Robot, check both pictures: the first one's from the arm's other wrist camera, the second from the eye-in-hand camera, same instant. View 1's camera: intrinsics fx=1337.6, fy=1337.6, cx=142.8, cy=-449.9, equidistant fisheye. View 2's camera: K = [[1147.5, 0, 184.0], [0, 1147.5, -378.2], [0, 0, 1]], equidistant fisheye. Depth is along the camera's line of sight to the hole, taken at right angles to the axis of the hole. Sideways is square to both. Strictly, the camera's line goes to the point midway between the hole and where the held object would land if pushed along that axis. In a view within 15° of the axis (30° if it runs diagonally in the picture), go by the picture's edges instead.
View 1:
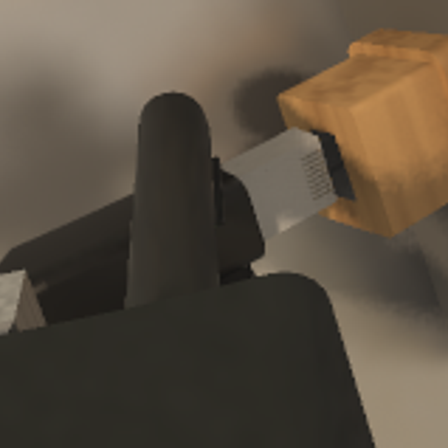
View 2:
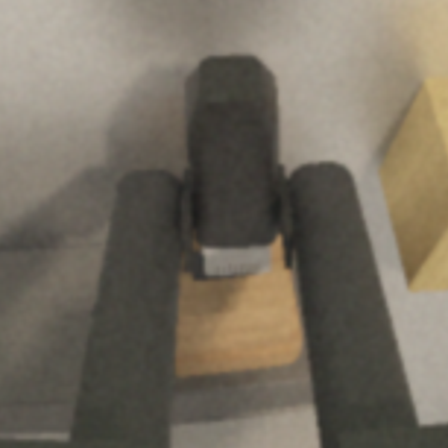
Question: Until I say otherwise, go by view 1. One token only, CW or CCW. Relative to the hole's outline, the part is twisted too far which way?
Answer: CW
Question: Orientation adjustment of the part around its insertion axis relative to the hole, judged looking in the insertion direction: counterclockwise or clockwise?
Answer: counterclockwise
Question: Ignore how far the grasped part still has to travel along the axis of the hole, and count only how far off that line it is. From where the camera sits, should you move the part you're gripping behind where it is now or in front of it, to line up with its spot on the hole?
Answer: Behind
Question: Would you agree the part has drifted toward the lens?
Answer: Yes
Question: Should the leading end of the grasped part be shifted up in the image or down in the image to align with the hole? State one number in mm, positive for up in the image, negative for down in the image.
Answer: -1.5
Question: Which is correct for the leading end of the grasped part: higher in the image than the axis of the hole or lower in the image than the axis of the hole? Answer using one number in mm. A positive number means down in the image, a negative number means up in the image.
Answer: -1.5
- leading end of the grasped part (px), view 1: [316, 163]
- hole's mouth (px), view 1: [333, 165]
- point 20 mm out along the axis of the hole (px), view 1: [225, 223]
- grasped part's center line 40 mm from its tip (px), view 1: [83, 280]
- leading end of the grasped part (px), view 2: [237, 259]
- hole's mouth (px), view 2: [223, 262]
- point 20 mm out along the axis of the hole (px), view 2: [220, 205]
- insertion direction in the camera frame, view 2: [0.05, 0.89, 0.45]
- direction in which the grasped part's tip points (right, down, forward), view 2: [0.05, 0.89, 0.45]
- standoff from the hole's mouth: 3.6 mm
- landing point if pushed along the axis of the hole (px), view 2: [238, 269]
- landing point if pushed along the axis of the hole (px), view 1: [335, 153]
